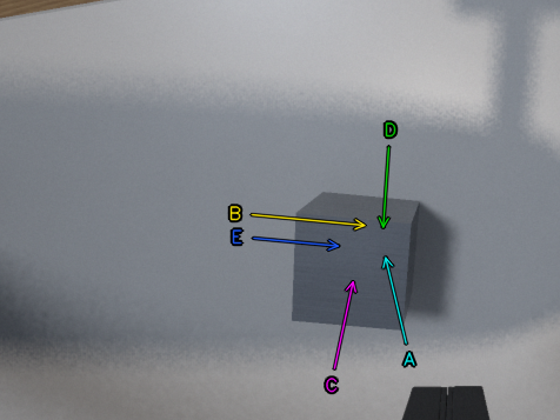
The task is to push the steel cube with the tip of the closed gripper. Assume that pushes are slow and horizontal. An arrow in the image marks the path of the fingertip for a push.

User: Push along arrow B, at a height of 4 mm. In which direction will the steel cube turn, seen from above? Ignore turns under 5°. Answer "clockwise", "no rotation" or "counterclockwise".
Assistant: clockwise
